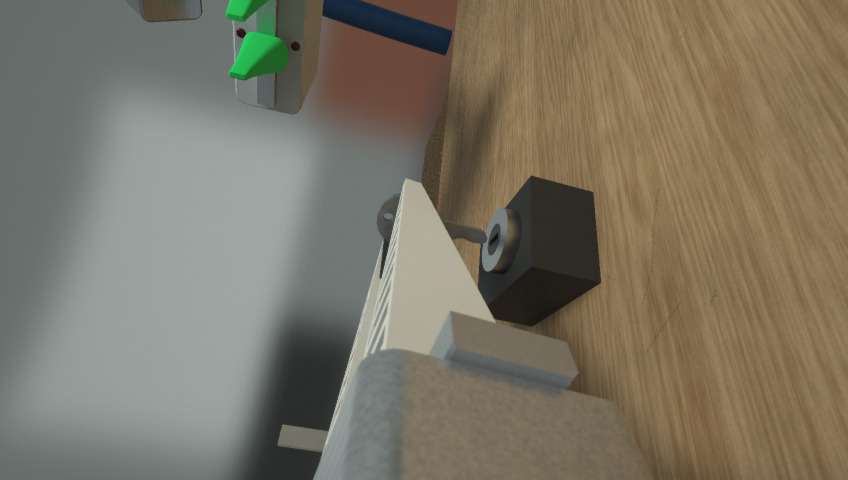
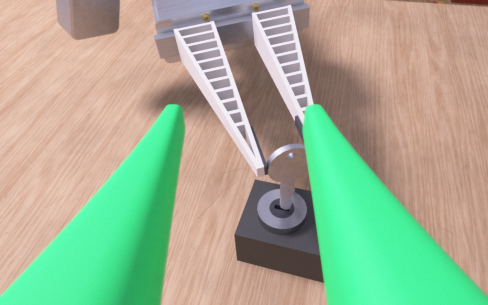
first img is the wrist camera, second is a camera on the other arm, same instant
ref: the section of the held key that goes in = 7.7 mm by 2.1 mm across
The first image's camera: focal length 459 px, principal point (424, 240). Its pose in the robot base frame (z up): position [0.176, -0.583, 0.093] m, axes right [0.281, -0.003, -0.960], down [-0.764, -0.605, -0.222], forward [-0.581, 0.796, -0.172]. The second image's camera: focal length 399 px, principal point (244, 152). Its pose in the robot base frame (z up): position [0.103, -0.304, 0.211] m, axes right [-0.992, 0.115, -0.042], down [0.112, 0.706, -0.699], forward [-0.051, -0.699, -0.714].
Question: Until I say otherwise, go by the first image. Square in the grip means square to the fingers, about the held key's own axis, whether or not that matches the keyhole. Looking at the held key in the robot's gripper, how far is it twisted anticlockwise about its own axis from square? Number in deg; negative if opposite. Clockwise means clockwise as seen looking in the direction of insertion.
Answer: 4
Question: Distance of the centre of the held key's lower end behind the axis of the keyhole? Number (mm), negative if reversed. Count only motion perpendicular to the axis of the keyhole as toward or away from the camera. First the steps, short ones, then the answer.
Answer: The first image: tip at (486, 239), keyhole at (494, 239)
The second image: tip at (286, 207), keyhole at (281, 208)
Let g be the gap along the axis, d the offset away from the first image's camera, and s the offset downward in the first image
s ≈ 0.8 mm
In the first image it looks 3.1 mm out along the axis: 0.95 g + 0.31 d = 3.1
In the second image it looks 0.3 mm out along the axis: 0.6 g - 0.55 d + 0.58 s = 0.3
Solving: g = 2.3 mm, d = 2.8 mm
Answer: 2.8
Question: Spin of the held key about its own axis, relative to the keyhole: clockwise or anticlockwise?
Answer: anticlockwise
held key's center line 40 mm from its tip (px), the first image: (392, 217)
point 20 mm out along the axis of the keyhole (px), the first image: (447, 228)
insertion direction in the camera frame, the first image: [0.96, 0.22, 0.17]
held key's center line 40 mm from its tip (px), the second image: (289, 156)
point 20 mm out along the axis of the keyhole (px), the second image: (282, 184)
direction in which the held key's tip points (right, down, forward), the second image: [0.05, 0.70, 0.71]
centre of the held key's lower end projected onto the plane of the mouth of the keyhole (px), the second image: (286, 210)
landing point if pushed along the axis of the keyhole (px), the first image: (491, 240)
